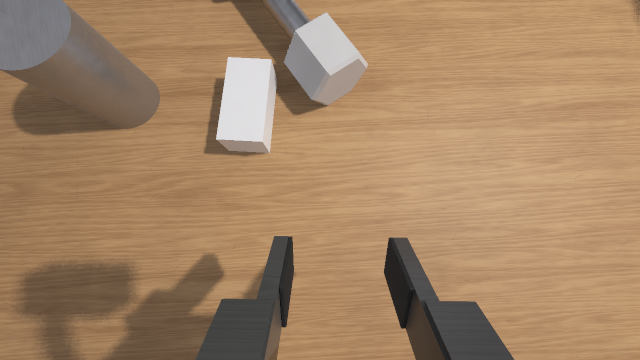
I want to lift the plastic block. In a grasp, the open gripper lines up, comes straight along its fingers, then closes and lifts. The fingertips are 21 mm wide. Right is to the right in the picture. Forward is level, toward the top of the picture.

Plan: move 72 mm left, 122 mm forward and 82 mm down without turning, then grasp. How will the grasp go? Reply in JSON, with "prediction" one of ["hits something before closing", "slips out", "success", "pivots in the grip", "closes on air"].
{"prediction": "success"}

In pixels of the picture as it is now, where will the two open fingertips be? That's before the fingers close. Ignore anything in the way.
(225, 105) and (275, 105)
